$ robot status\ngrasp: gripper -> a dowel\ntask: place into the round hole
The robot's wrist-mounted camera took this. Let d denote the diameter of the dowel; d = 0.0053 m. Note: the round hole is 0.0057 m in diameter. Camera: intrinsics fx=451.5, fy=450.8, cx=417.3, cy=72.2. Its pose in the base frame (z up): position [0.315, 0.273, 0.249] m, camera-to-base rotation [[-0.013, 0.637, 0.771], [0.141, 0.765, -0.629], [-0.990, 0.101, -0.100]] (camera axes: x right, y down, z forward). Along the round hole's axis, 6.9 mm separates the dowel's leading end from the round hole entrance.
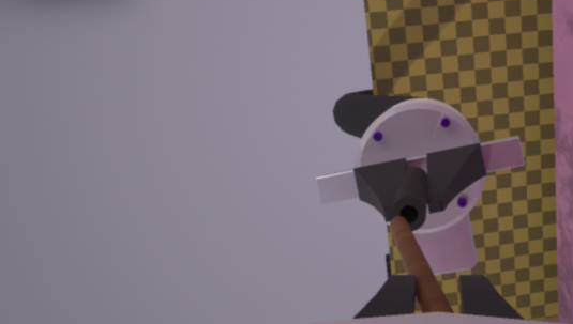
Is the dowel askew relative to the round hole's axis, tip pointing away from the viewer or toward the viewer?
away
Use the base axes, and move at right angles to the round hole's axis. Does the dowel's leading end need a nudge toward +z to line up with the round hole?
no
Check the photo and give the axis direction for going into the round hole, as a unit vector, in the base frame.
[0.77, -0.62, -0.14]
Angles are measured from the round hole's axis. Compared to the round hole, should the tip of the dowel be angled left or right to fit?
Right.
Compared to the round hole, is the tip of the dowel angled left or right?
Left.
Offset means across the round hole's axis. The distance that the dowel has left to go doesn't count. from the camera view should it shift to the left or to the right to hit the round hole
to the right
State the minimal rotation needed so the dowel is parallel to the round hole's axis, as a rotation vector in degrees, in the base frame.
[8, 10, 0]
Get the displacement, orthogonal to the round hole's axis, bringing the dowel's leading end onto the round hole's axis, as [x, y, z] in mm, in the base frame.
[-0.9, -0.5, -2.8]
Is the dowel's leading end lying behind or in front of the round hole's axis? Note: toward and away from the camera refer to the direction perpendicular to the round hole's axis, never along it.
behind
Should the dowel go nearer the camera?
Yes
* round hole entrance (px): x=409, y=214
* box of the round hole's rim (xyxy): [399, 205, 418, 223]
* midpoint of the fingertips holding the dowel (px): x=437, y=283
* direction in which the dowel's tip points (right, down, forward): [-0.18, 0.02, 0.98]
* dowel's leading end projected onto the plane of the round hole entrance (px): x=400, y=218
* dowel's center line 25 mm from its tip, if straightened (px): x=390, y=260
